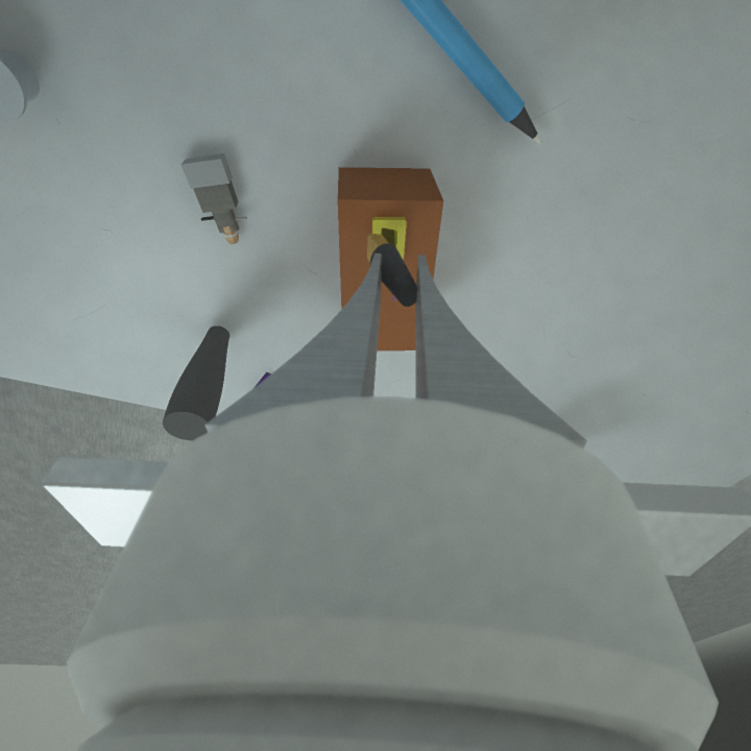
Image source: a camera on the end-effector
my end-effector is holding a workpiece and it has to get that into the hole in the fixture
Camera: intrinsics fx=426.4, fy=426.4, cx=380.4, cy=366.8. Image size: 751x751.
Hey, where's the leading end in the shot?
(374, 245)
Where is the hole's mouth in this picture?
(388, 241)
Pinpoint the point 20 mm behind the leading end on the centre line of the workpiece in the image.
(392, 271)
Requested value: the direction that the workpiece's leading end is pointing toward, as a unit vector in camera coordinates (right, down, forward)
[-0.33, -0.65, 0.68]
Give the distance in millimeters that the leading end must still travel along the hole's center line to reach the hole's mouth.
8.9 mm
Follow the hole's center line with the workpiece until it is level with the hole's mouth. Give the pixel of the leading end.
(373, 234)
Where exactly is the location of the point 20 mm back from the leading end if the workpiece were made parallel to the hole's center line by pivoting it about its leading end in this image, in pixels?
(377, 272)
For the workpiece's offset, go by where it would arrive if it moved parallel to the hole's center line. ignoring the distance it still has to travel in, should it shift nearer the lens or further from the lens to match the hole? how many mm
further from the lens, 3.7 mm
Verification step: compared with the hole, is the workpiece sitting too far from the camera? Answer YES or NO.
NO
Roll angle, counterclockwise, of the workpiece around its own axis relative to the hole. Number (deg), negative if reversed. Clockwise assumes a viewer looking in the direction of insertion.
-2
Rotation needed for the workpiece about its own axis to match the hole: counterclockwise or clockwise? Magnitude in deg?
2° counterclockwise
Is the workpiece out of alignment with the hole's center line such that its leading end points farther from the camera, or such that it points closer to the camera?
closer
